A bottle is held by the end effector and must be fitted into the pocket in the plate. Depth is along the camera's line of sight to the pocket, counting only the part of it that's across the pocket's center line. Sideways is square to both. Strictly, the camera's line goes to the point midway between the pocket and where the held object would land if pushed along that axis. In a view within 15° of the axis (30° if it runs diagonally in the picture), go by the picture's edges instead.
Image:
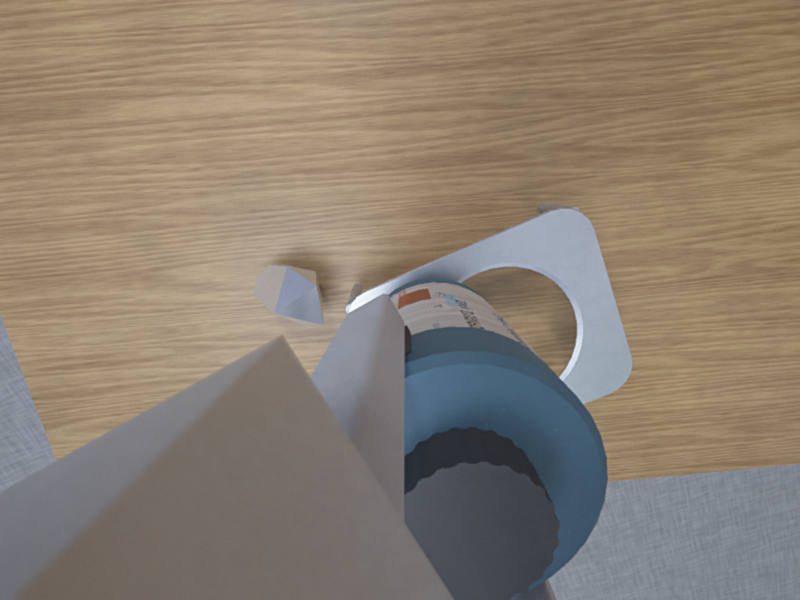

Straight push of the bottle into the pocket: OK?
Not yet. Tilt the bottle's tail end 5 degrees away from the camera, pivoting on its leading end. Shift the bottle 30 mm right and 16 mm away from the camera. Then guide it straight in.
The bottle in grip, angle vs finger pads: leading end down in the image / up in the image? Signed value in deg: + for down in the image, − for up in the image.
0
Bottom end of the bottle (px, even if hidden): [432, 344]
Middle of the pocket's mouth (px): [504, 340]
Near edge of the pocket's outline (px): [473, 276]
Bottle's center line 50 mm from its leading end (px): [443, 391]
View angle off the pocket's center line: 27 degrees
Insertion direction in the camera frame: [-0.04, -0.28, 0.96]
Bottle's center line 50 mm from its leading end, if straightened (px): [448, 401]
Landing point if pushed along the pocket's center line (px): [431, 340]
